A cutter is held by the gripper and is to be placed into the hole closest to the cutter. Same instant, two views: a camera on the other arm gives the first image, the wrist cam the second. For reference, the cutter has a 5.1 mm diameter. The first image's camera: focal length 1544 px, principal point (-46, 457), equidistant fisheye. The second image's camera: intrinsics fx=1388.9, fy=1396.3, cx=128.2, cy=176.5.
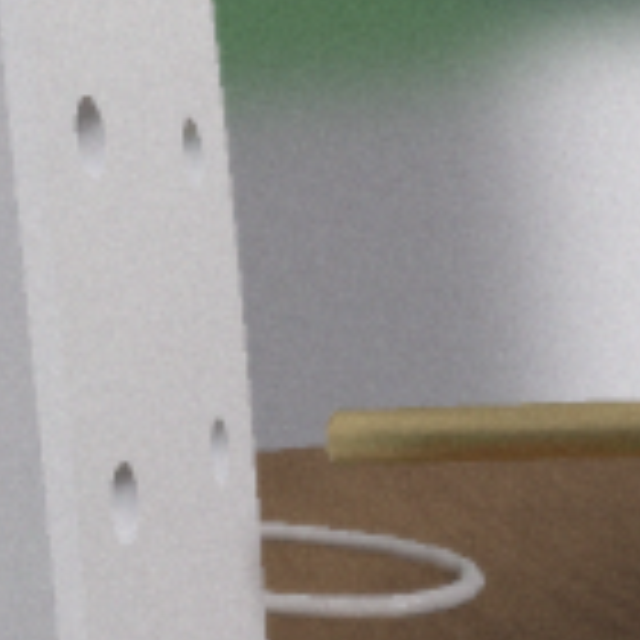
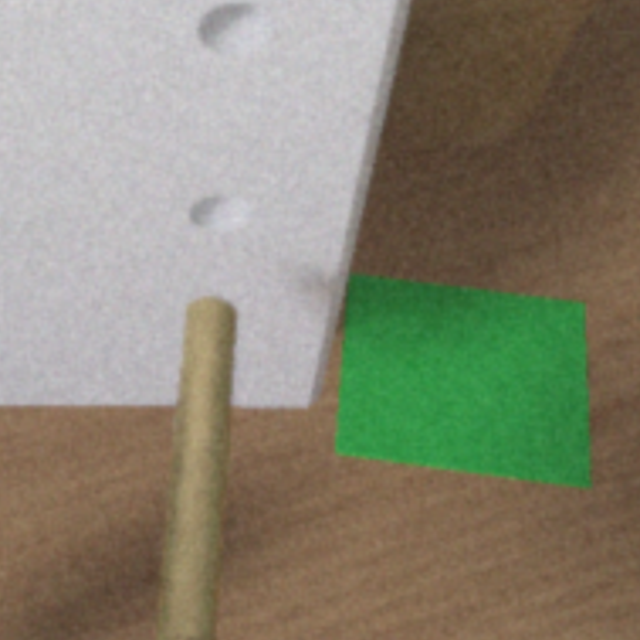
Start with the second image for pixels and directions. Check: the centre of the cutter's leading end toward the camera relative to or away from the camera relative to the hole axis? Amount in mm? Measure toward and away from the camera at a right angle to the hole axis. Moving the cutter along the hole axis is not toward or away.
Toward, 1.1 mm
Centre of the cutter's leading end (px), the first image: (332, 438)
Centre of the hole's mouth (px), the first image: (219, 451)
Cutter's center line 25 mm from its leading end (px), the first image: (599, 429)
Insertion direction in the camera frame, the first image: [-0.90, 0.04, 0.43]
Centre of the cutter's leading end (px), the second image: (212, 306)
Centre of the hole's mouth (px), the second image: (221, 213)
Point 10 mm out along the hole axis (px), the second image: (224, 299)
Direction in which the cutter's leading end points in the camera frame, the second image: [0.10, -0.82, 0.56]
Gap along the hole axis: 11.3 mm
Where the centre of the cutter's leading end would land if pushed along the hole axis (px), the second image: (209, 208)
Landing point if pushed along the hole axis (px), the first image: (215, 443)
